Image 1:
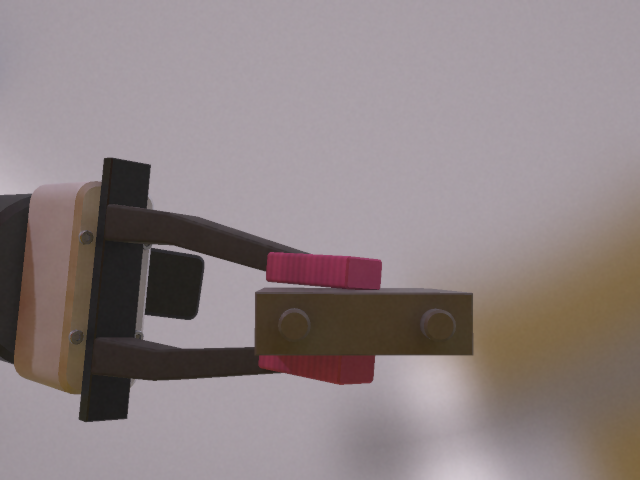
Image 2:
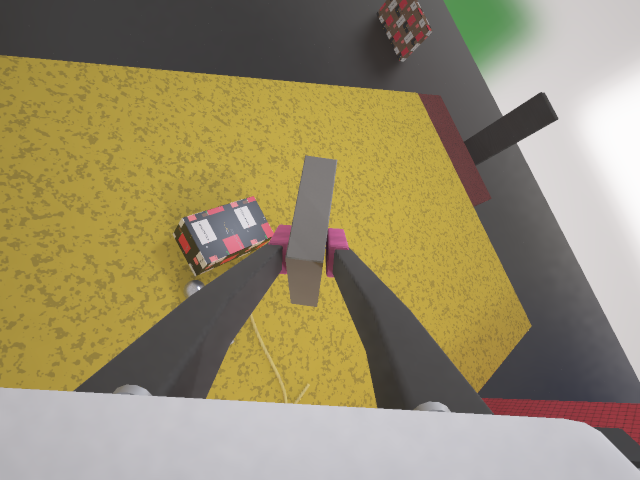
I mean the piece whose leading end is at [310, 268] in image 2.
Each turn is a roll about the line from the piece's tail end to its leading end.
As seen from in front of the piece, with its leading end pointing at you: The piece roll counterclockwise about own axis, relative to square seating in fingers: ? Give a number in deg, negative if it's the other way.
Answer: +4
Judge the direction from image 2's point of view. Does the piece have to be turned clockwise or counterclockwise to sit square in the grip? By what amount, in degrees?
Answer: counterclockwise, 4 degrees
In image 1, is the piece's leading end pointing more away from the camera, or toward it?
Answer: toward
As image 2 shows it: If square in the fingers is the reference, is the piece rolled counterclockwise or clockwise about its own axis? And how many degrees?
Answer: clockwise, 4 degrees
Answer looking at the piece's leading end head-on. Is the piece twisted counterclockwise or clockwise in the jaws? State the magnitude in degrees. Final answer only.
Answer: counterclockwise, 4 degrees
